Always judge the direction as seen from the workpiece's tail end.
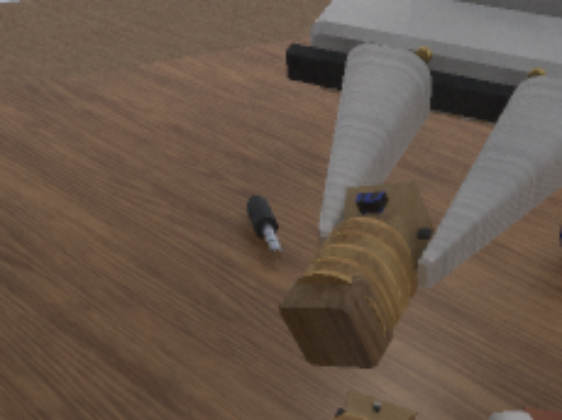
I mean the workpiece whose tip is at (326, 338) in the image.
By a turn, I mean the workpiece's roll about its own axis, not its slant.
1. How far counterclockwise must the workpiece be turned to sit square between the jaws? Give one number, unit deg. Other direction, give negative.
+22
